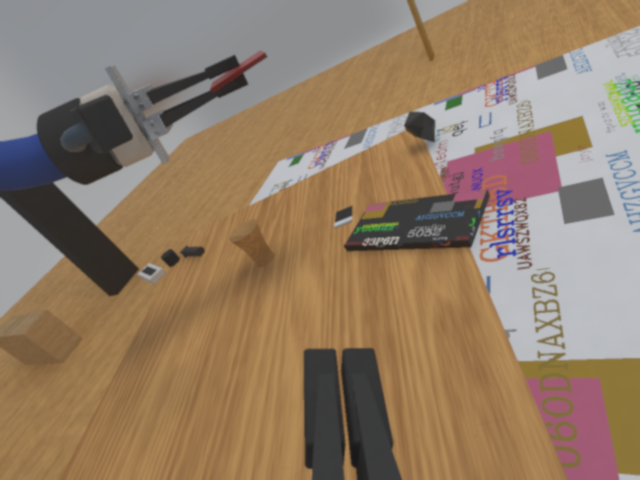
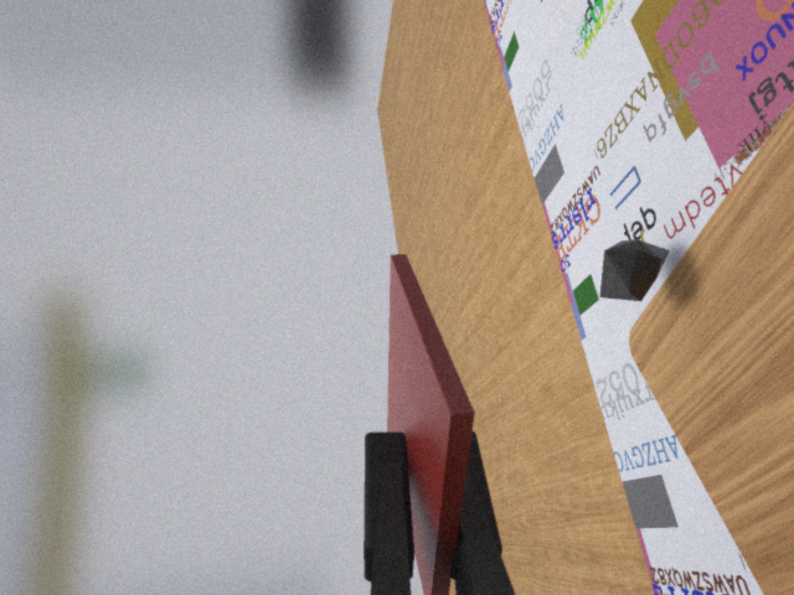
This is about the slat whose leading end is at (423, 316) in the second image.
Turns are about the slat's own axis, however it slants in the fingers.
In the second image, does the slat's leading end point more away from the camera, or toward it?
Toward
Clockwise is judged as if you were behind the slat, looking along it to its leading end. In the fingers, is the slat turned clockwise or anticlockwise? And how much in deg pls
Clockwise, 8°
